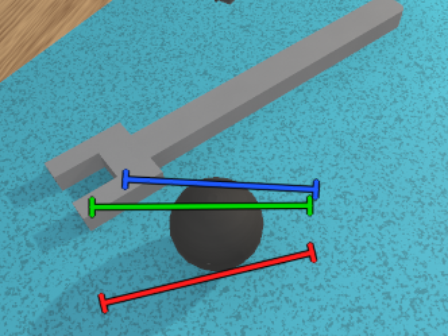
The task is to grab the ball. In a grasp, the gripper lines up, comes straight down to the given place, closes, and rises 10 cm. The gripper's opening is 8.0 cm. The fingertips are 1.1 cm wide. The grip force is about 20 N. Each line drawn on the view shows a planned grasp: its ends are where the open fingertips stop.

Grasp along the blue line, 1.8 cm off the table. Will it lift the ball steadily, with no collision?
No.
